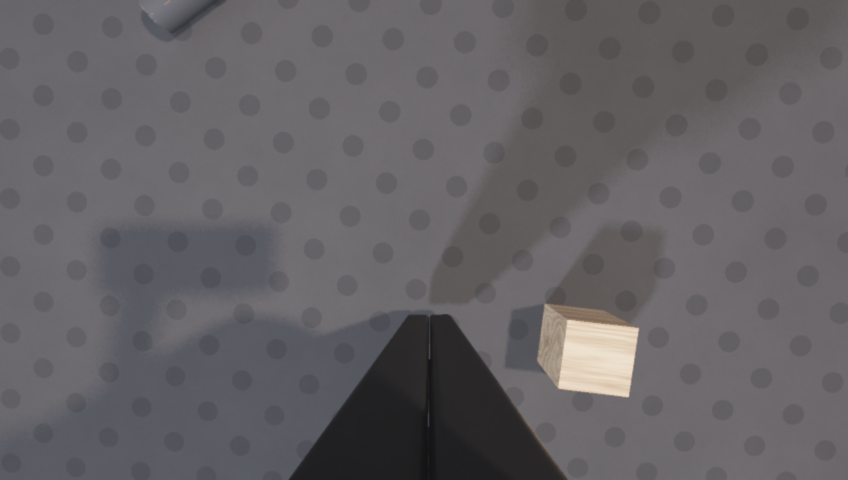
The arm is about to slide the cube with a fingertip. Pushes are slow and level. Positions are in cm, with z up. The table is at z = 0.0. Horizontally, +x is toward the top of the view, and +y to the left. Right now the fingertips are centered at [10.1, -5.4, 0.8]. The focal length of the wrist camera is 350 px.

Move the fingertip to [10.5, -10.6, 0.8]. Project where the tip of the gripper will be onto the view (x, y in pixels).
[576, 315]

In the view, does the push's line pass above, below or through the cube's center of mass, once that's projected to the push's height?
Above it

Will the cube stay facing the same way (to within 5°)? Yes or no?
No
